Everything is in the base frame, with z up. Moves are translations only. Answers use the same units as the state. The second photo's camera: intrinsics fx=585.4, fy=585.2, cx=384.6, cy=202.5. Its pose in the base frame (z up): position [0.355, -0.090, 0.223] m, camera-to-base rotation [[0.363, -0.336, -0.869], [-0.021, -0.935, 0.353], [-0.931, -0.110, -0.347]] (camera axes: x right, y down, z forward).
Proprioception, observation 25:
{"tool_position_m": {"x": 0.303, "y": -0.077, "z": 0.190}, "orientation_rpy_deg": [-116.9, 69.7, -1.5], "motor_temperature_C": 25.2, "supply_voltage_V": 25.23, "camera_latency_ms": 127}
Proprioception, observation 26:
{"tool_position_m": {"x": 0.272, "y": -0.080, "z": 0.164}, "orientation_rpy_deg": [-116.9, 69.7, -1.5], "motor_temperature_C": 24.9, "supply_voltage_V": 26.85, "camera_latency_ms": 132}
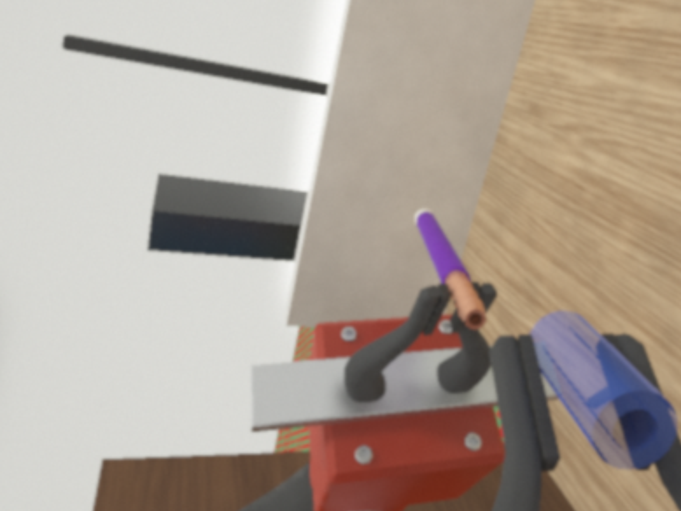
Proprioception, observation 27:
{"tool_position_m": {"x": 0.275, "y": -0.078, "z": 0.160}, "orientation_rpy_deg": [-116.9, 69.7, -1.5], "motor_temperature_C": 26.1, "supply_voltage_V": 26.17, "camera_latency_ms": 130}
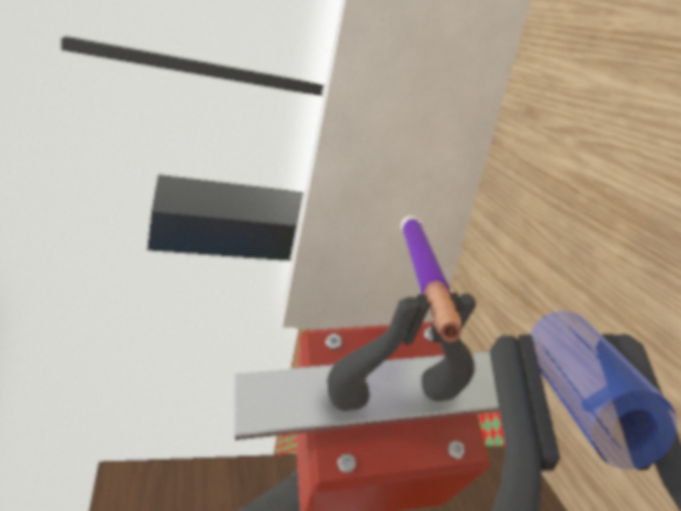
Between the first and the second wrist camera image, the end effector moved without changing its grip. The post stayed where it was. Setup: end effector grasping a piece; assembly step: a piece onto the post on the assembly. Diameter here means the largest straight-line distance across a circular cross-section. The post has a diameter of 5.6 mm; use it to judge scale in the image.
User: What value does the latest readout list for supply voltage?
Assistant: 26.17 V

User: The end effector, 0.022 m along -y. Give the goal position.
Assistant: {"x": 0.275, "y": -0.100, "z": 0.160}
